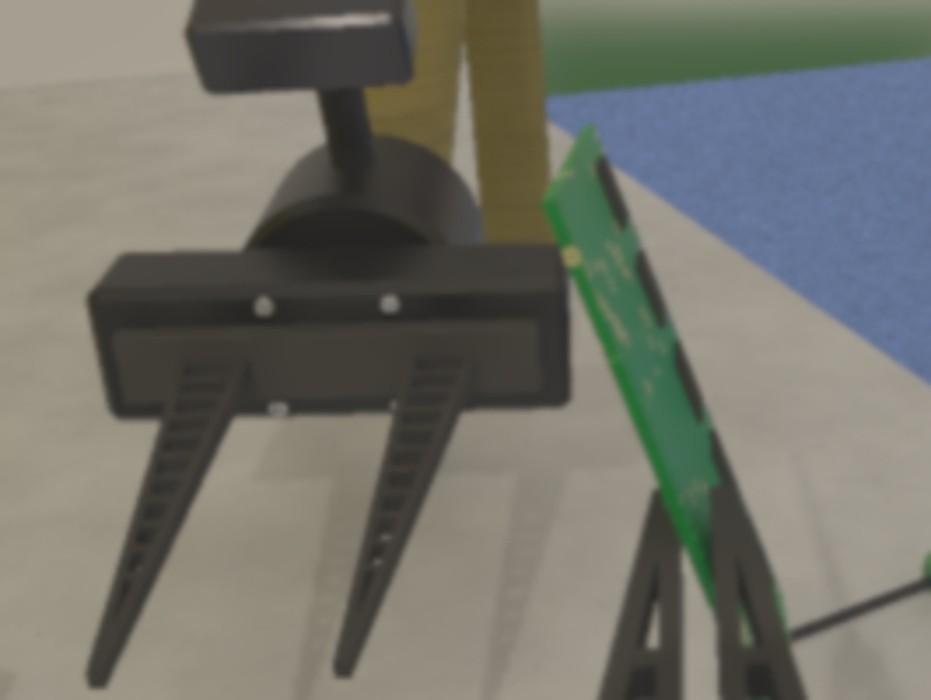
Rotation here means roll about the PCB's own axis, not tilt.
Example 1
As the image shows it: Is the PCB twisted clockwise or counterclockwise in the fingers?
counterclockwise

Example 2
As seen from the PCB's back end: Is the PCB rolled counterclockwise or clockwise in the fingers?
counterclockwise

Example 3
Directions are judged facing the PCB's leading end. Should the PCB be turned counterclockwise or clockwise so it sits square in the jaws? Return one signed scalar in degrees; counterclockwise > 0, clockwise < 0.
19.3
